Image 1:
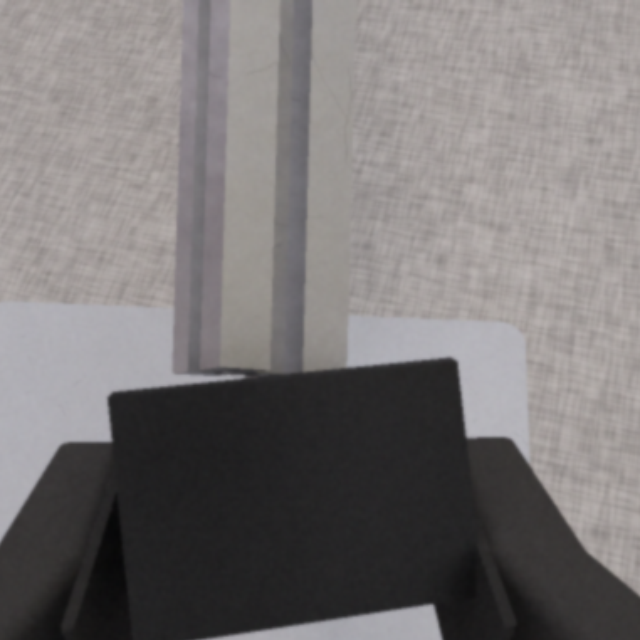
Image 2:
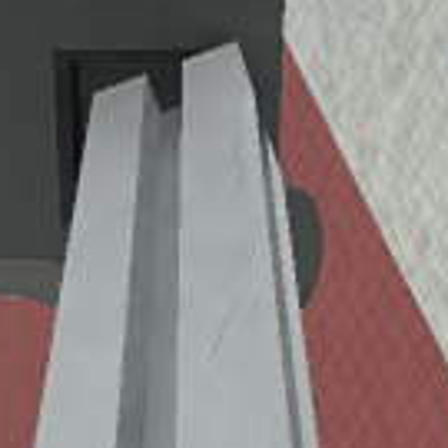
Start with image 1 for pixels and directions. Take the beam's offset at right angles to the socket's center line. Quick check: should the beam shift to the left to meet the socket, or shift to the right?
It should shift to the right.
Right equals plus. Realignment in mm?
2.1 mm
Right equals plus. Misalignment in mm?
-2.1 mm
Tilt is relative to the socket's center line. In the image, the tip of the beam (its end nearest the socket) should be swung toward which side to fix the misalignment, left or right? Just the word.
right
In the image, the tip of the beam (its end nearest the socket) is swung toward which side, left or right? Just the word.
left
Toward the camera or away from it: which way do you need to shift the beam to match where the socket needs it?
Toward
